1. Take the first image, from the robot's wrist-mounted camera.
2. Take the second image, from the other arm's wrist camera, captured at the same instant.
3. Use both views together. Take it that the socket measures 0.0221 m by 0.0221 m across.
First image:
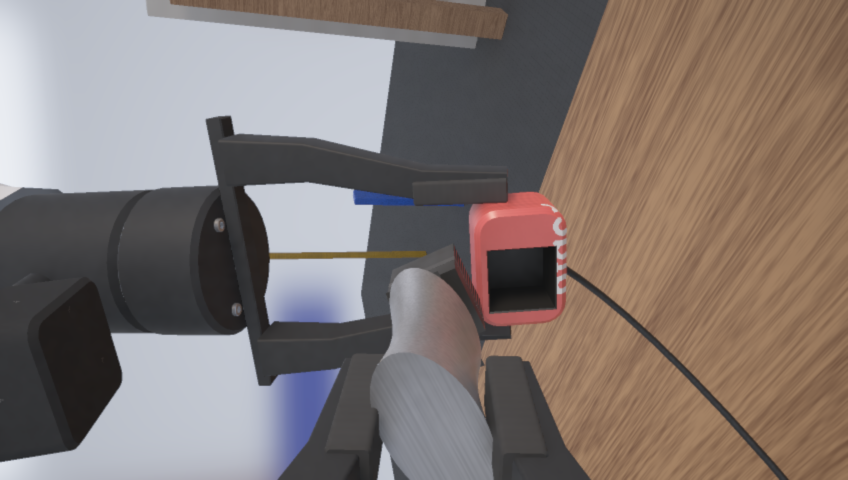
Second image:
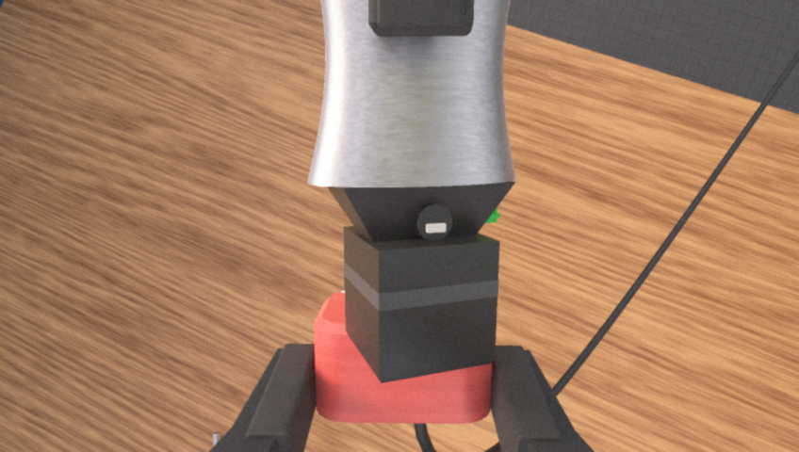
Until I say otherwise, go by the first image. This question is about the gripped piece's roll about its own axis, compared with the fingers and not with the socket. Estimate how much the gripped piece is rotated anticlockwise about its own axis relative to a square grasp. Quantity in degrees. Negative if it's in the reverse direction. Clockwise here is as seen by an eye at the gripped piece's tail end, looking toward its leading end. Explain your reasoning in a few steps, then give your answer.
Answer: Across its leading end, its midline runs from (408, 295) to (465, 271)
Square in the fingers, that would run from (405, 283) to (468, 283)
So it's rolled about 26° anticlockwise
Answer: 26
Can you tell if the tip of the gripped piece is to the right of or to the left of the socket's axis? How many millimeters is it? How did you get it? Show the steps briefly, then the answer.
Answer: Leading end at (436, 283), socket at (522, 280)
Gap along the axis ≈ 0.5 mm
Pushed straight in, it lands at (436, 282)
Its miss has a component of 83.6 px to the left
Scale that way ≈ 3.01 px/mm
Offset = 83.6 / 3.01 = 27.8 mm
Answer: 27.8 mm left
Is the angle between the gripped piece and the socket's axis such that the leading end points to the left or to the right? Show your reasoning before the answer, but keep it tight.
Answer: Leading end at (436, 283)
50 mm back along its center line: (435, 364)
If it were straight, that would be at (441, 364)
The difference has a component of 5.5 px to the left
At about 4.07 px/mm, that's 5.5 / 4.07 = 1.4 mm
Its tail end leans asin(1.4 / 50) = 2° that way, so its leading end points to the right
Answer: Right
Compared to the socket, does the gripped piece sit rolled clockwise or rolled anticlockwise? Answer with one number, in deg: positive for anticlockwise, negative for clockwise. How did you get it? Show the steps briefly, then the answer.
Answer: Across its leading end, its midline runs from (408, 295) to (465, 271)
Matched to the socket, that would run from (405, 285) to (468, 281)
So it's rolled about 21° anticlockwise
Answer: 21
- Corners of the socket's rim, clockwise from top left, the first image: (488, 251), (555, 247), (555, 308), (490, 312)
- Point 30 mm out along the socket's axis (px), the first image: (541, 322)
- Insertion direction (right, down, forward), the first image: [0.00, -0.32, 0.95]
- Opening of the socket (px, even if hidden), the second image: (417, 305)
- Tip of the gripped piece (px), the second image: (415, 349)
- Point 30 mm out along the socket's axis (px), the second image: (419, 184)
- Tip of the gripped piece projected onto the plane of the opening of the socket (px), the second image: (415, 351)
